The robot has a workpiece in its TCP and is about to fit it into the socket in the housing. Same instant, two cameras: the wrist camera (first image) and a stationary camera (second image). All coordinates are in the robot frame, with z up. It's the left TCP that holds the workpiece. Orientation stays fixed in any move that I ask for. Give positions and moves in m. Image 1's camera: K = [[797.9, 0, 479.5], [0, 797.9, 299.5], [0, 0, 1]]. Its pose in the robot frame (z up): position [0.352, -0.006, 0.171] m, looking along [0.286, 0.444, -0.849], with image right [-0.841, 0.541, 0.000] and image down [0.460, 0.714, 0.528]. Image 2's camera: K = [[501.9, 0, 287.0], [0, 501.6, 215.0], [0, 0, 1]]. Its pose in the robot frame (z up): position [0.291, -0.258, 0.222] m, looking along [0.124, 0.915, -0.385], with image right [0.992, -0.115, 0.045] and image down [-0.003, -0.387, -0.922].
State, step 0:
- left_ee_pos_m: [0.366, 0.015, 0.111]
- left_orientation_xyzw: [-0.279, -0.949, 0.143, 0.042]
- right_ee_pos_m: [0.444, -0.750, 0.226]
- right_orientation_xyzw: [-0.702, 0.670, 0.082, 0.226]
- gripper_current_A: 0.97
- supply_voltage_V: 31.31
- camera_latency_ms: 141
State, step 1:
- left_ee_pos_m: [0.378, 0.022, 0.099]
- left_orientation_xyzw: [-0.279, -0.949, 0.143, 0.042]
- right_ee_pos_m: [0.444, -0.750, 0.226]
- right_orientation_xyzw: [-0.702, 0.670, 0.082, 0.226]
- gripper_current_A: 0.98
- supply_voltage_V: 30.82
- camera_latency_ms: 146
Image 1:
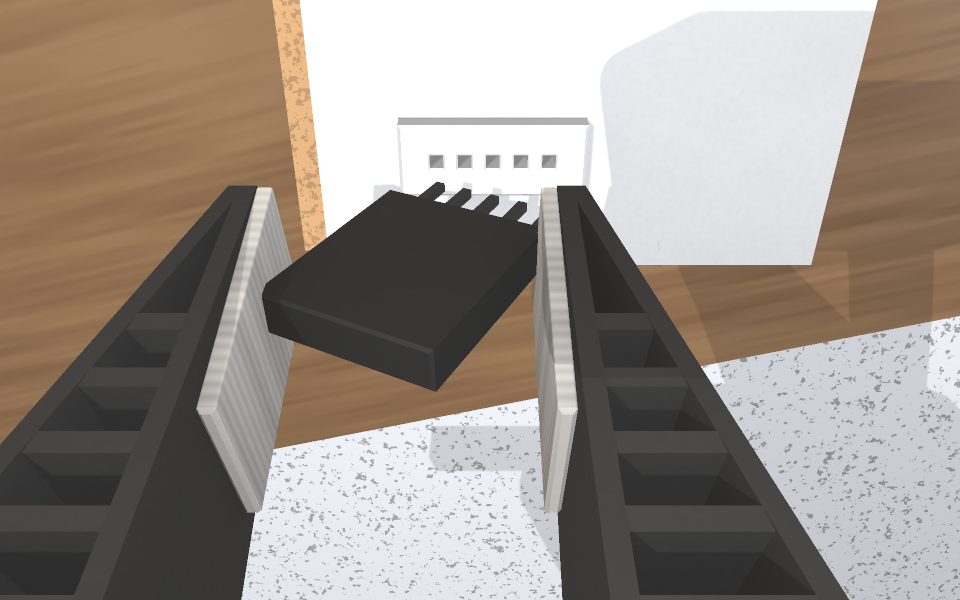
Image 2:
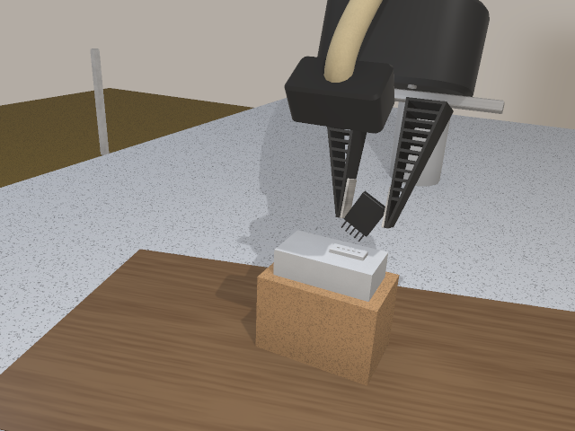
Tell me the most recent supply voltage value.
30.82 V
